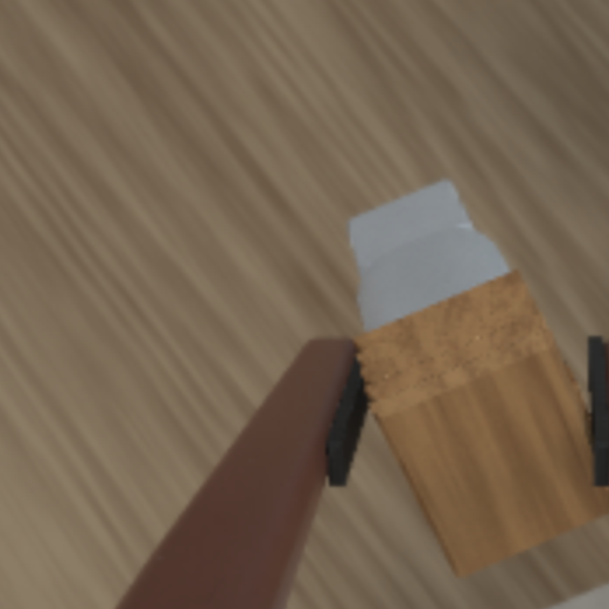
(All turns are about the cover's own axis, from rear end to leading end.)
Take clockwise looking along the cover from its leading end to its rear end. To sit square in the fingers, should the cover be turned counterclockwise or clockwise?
Counterclockwise
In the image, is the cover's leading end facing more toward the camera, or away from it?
Away
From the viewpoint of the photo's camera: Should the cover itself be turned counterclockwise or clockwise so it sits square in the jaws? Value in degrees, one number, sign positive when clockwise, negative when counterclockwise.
19
